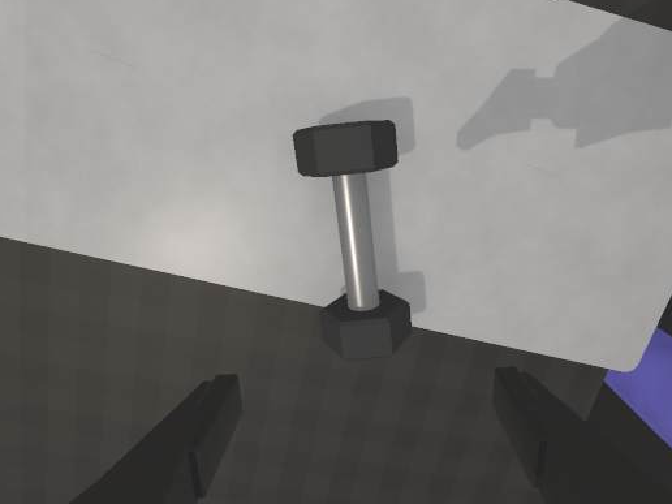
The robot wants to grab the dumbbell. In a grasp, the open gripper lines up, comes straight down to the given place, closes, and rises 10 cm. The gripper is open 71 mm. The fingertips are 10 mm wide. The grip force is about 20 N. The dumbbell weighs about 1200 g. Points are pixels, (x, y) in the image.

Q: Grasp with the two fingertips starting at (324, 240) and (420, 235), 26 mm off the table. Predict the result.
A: It's held firmly, and lifts cleanly.
